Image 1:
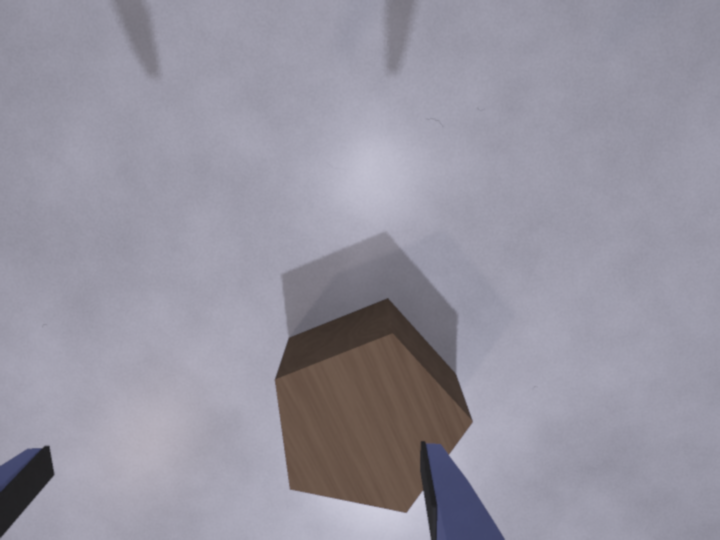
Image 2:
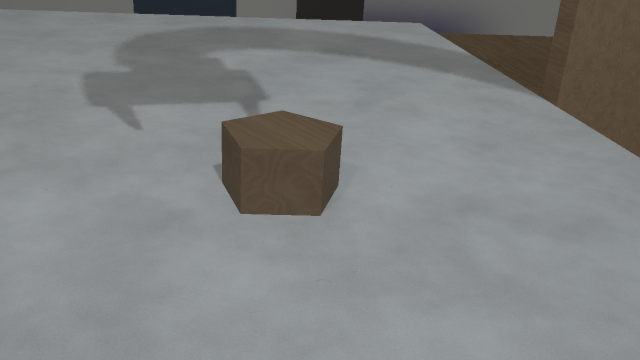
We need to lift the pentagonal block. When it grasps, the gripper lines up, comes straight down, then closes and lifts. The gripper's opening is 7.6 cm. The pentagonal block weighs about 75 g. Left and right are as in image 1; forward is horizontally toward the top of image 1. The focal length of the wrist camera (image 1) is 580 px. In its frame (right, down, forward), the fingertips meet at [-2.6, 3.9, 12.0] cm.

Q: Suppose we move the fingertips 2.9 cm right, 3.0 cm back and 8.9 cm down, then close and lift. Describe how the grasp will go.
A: It's held firmly, and lifts cleanly.

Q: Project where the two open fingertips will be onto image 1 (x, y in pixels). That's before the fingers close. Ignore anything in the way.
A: [268, 391] and [475, 388]
